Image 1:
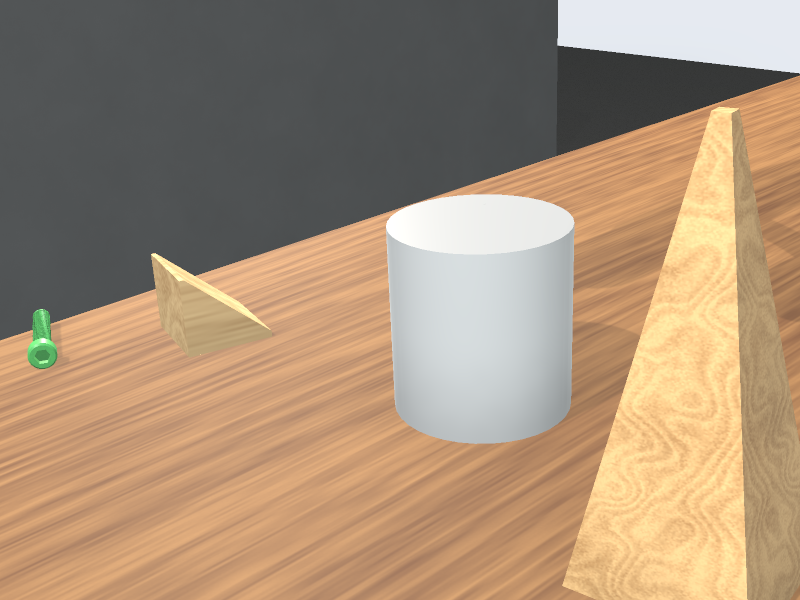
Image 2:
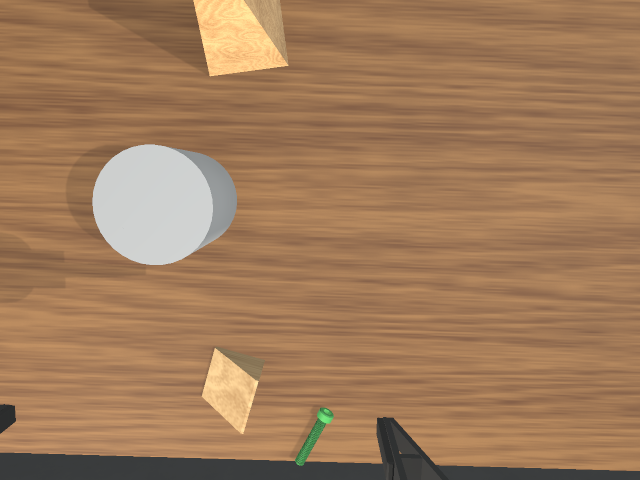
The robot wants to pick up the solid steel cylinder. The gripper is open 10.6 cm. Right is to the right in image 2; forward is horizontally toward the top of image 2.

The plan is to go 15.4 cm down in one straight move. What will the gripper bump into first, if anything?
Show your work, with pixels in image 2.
Path of the gripper's tip: (196, 419) to (263, 289)
Height above the table: 20.9 cm to 5.6 cm
Nothing is in the way.
Answer: Nothing
